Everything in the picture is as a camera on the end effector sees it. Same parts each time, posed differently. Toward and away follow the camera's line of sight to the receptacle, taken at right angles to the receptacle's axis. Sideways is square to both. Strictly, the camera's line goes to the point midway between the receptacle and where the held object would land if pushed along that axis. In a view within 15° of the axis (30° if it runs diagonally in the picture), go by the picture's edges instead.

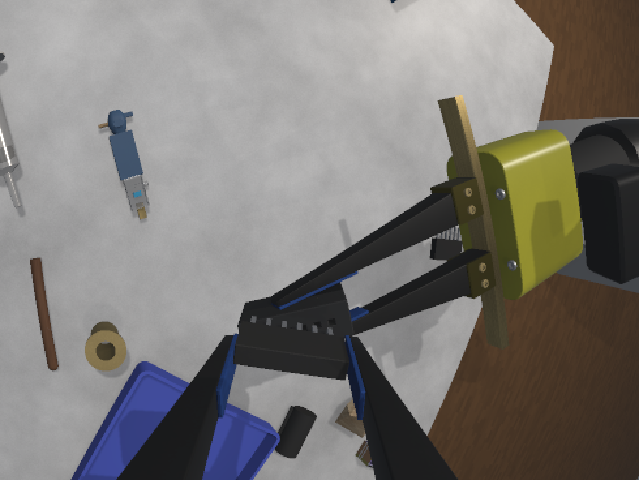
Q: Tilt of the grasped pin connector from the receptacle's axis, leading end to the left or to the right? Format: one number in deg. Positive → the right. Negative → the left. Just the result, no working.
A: 0

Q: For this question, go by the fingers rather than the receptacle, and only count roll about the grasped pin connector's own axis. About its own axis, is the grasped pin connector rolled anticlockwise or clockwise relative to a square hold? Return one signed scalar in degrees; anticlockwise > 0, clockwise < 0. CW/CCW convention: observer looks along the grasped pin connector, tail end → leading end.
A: -9

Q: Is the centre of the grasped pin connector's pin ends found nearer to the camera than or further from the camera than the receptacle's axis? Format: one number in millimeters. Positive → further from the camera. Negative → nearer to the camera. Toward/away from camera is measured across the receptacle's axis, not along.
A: -4.5

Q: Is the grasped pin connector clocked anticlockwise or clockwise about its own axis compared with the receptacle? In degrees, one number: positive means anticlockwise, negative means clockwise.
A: -23

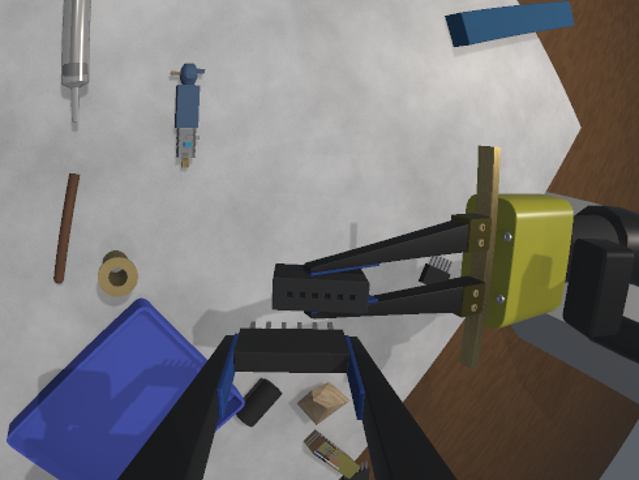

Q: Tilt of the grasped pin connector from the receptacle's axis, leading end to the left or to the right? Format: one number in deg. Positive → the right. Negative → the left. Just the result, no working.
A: 0

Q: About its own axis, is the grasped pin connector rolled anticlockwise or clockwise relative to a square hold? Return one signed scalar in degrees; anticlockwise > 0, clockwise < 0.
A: 0

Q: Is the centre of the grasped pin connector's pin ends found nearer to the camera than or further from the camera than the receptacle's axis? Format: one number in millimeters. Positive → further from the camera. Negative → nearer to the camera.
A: -1.8

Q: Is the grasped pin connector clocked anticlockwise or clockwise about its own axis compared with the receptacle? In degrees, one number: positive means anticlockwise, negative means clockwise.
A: 2

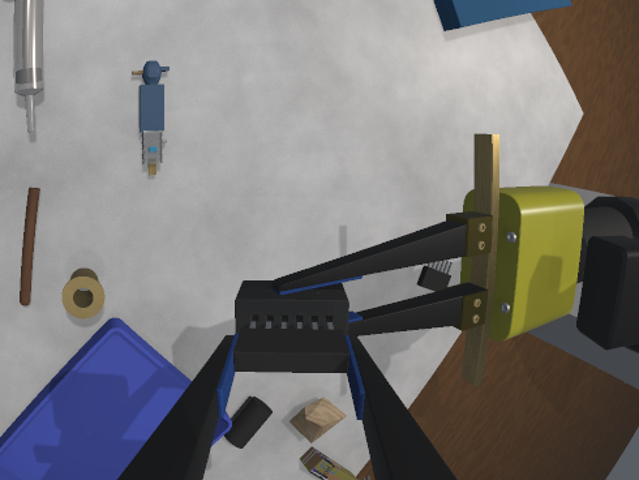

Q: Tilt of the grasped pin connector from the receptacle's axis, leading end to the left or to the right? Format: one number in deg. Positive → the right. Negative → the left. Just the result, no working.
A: 0

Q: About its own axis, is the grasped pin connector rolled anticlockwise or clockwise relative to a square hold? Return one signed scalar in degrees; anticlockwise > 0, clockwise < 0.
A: 0

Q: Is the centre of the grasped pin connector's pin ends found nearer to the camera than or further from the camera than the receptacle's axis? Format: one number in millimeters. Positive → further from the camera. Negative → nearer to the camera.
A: 0.0

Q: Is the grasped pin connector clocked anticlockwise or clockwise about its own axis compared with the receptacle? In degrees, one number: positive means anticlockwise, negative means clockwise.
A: 0

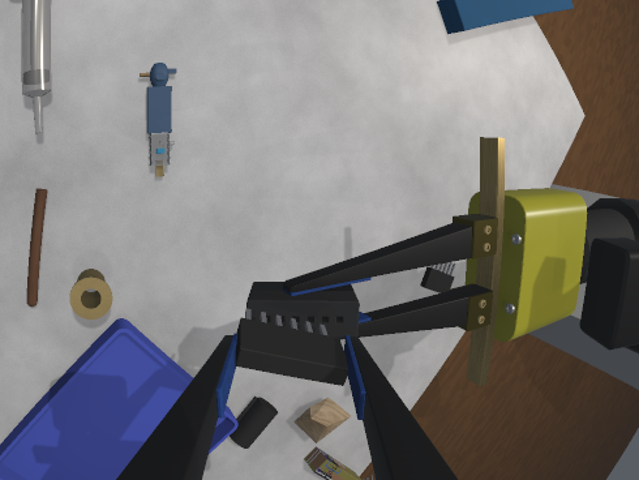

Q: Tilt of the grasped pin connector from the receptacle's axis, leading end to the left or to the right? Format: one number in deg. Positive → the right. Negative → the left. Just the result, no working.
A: -6

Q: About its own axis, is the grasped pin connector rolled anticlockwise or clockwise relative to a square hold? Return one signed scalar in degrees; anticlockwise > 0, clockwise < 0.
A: -16

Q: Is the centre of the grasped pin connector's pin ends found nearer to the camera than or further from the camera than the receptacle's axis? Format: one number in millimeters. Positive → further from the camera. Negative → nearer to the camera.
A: -3.1

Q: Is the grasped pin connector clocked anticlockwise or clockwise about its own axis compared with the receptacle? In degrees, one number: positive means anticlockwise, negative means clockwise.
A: -15

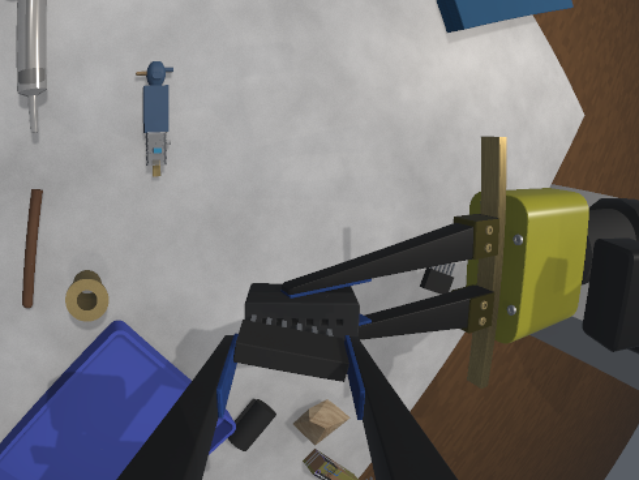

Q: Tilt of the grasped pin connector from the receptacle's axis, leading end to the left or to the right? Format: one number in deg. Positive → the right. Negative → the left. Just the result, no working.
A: 0

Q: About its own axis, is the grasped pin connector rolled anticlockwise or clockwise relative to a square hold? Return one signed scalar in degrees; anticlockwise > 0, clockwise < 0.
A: -11

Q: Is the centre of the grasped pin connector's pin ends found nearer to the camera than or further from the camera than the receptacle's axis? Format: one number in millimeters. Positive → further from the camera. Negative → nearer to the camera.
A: -0.9

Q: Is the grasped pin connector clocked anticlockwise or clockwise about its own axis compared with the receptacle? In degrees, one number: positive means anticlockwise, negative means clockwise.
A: -11

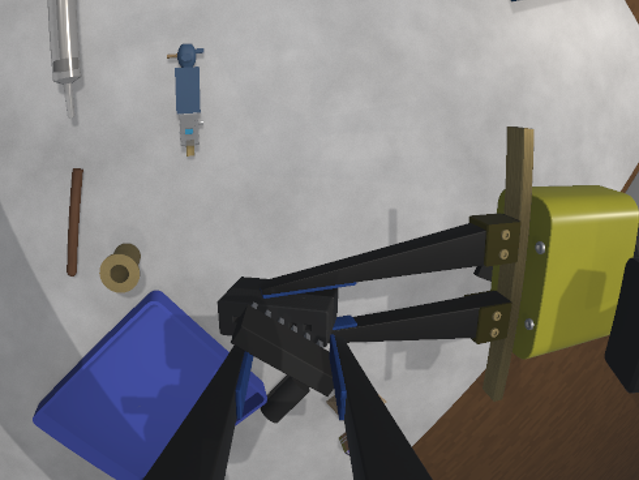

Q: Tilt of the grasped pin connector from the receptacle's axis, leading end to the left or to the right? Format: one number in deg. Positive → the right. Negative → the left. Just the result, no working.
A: -9

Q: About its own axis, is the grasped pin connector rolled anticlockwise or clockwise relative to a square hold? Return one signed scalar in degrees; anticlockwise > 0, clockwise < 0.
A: -31

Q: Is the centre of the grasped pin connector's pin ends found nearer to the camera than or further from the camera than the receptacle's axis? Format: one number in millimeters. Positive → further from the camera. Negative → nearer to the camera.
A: -4.7

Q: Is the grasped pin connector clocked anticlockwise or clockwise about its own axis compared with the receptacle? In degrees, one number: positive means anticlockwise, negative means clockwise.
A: -31

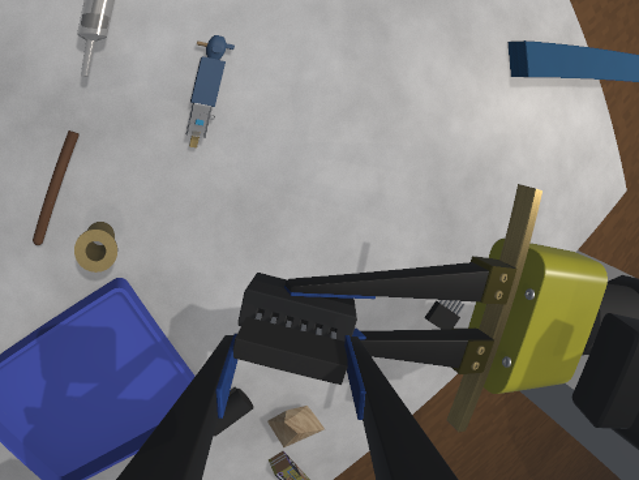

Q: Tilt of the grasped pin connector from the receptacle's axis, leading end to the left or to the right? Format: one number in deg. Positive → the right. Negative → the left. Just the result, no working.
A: -1

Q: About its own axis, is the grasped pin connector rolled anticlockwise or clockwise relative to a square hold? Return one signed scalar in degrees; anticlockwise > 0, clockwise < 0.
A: -13

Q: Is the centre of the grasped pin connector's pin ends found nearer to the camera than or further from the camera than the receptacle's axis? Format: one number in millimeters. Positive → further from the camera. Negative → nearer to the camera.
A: 0.0

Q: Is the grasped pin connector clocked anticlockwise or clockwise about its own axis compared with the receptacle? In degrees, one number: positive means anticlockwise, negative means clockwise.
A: 0

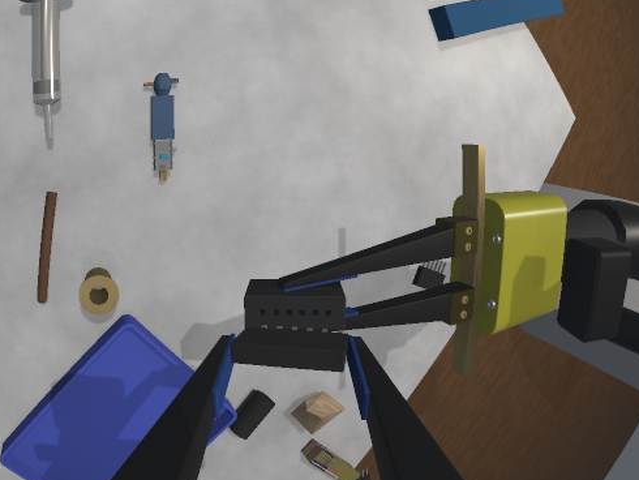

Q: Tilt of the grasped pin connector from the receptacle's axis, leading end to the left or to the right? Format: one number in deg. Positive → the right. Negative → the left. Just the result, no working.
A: 10

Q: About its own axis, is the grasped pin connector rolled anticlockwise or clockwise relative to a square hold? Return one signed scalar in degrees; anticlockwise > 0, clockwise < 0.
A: -1

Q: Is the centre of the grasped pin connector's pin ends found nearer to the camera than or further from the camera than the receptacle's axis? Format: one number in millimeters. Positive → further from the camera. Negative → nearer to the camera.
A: -2.5

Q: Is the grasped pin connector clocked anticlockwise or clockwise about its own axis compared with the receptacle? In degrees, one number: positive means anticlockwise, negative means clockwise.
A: 0
